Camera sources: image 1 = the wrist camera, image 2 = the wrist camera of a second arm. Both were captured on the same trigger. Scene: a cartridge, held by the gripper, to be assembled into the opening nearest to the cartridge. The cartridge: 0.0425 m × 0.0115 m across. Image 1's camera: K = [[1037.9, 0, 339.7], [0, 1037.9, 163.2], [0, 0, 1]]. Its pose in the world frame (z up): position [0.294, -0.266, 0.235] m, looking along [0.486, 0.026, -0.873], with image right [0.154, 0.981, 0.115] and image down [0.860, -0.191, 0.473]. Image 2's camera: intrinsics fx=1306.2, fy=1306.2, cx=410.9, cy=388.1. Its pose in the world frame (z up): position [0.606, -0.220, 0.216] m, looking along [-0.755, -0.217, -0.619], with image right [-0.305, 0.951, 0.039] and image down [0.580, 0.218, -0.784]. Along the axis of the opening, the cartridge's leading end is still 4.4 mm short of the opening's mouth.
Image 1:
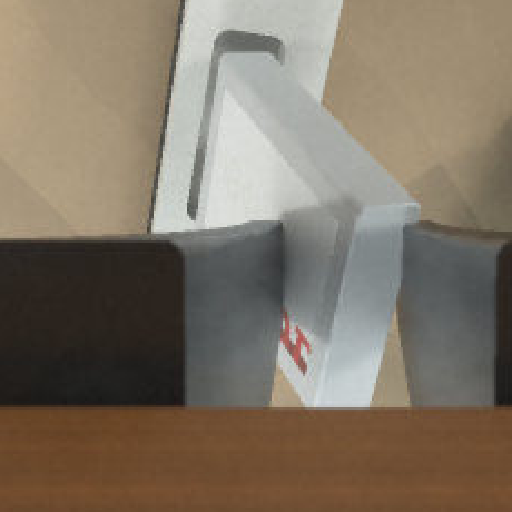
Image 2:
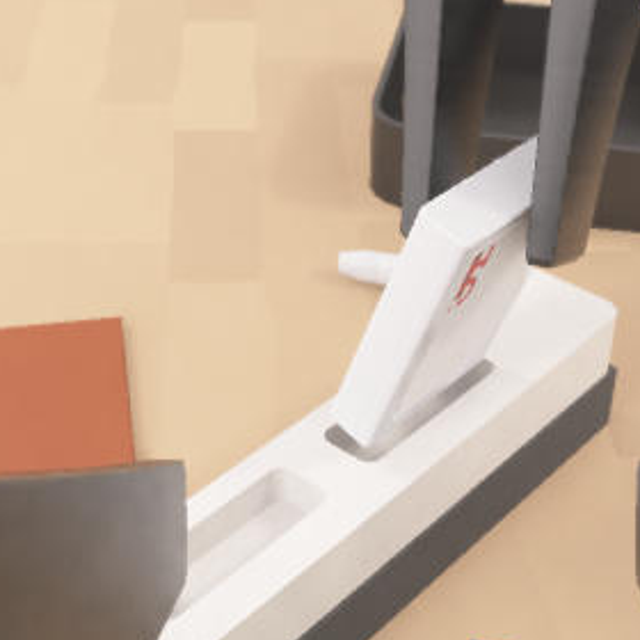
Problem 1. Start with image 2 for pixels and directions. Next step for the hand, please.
Swing the cartridge's back end 16° left and 12° away from the camera, pivoting on its leading end. Then guide it straight in.

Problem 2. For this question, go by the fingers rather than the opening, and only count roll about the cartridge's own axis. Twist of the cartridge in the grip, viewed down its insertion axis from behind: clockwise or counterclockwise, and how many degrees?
Clockwise 12°

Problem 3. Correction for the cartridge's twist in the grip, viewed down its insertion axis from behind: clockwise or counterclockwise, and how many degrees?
Counterclockwise 12°

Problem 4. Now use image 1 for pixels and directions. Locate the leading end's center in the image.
[231, 145]

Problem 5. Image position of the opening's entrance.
[234, 133]

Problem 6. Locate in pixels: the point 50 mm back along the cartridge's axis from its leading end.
[337, 281]

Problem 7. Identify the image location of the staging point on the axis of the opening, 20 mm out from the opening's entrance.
[237, 179]

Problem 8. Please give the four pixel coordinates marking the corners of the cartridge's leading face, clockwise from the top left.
[220, 51], [273, 51], [242, 230], [192, 234]

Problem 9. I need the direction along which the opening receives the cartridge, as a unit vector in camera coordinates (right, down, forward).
[-0.11, -0.47, 0.87]

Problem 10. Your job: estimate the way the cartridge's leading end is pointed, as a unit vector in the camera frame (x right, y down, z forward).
[-0.44, -0.48, 0.76]

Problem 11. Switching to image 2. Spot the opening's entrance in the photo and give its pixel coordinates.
[412, 399]

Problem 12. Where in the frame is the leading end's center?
[409, 384]

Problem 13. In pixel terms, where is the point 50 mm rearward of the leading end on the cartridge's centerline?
[491, 223]

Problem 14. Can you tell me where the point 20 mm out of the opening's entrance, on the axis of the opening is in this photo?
[416, 325]

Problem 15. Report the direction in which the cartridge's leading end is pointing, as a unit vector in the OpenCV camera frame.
[-0.31, 0.60, 0.73]

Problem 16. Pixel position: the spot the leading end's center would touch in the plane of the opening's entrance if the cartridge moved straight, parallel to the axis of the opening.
[408, 400]

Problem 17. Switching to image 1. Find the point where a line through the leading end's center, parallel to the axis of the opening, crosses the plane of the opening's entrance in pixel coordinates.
[231, 136]

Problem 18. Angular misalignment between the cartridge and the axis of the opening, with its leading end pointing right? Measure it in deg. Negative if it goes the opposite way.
-20
